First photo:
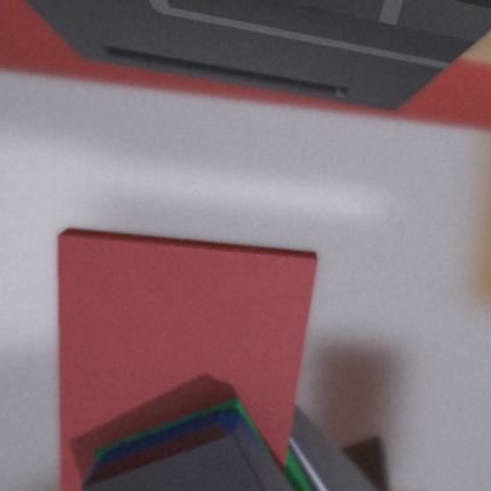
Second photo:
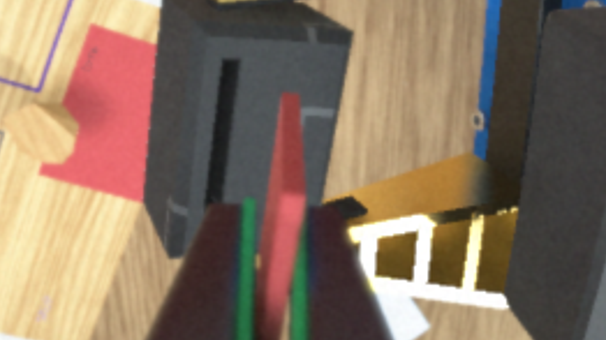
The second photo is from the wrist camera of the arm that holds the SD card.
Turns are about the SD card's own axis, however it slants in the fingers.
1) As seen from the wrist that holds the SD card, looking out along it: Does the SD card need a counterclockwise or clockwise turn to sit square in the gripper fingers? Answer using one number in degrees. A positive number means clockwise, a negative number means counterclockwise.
-6.4

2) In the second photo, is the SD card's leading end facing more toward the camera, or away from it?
away
